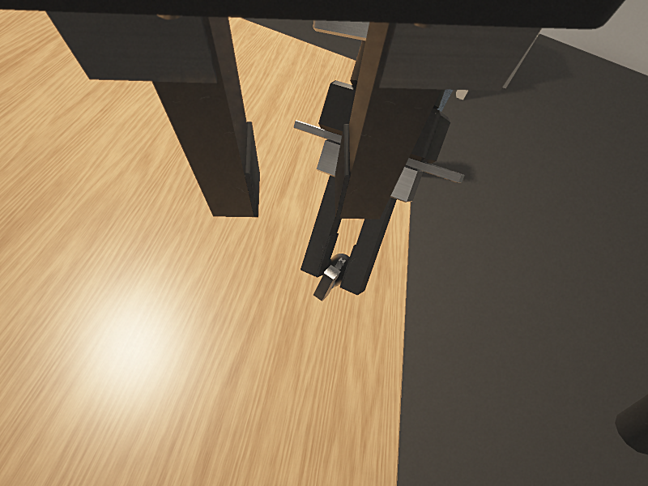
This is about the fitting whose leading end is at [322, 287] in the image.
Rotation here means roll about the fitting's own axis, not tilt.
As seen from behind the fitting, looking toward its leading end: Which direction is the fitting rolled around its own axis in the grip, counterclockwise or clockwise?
Counterclockwise
